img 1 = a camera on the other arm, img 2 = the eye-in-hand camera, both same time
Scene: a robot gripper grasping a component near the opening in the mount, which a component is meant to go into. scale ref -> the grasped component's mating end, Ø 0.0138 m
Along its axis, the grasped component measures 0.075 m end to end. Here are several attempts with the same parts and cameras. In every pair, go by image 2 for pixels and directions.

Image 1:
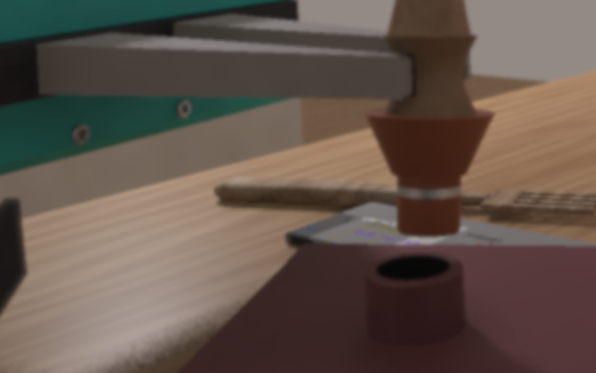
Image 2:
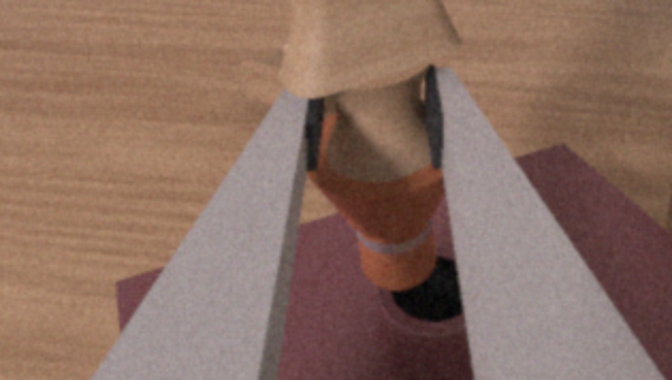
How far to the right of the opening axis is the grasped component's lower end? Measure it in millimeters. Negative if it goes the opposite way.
-6

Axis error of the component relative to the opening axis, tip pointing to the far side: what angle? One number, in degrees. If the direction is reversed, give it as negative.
1

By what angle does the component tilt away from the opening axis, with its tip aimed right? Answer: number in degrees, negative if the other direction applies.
6

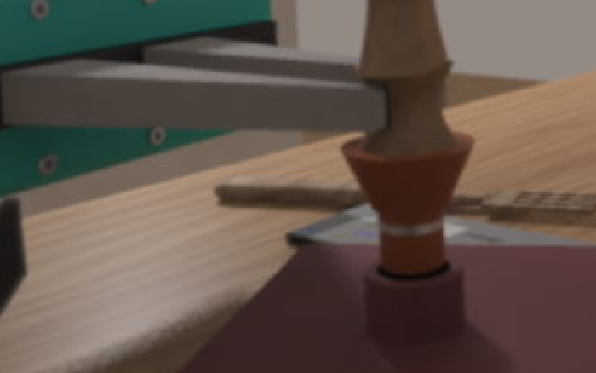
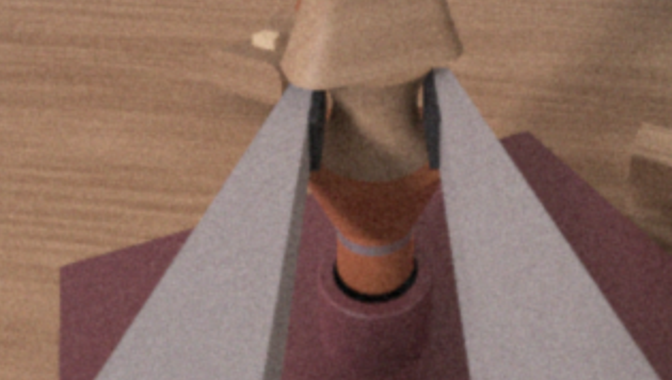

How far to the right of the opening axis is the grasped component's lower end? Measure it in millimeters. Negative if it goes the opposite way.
0

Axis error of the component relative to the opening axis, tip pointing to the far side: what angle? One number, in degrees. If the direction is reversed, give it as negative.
0

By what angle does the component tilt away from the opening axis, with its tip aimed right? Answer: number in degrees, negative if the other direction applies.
0
